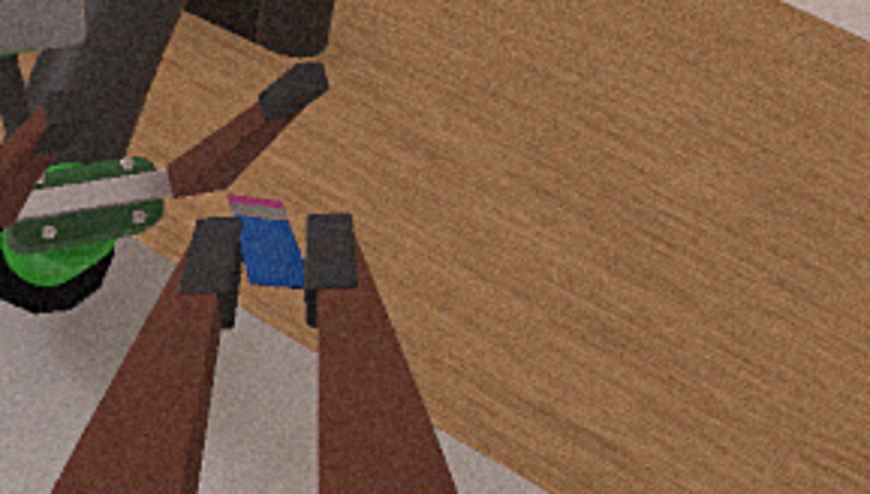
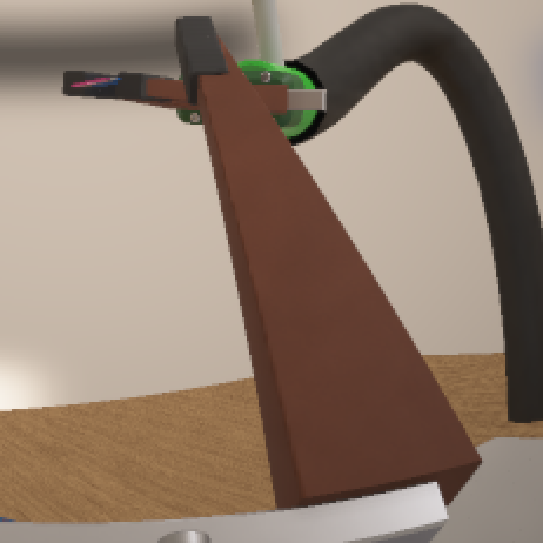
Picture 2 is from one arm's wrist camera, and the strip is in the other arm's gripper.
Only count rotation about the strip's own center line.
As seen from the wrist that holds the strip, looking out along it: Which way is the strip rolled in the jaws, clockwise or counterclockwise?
Clockwise
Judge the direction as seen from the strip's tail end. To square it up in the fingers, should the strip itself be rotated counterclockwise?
Yes
